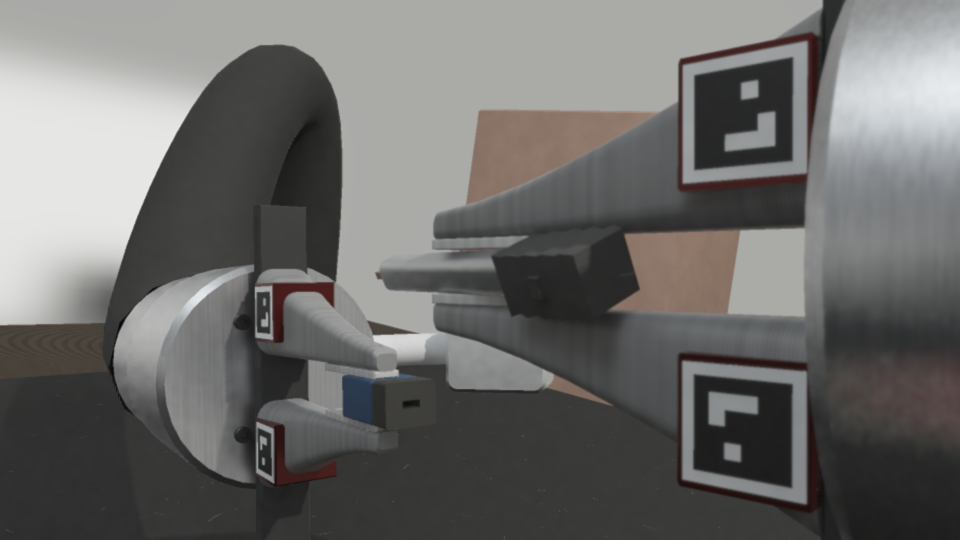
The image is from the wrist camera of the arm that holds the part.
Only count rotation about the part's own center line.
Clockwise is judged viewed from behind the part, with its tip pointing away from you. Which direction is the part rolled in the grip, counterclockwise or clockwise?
Counterclockwise
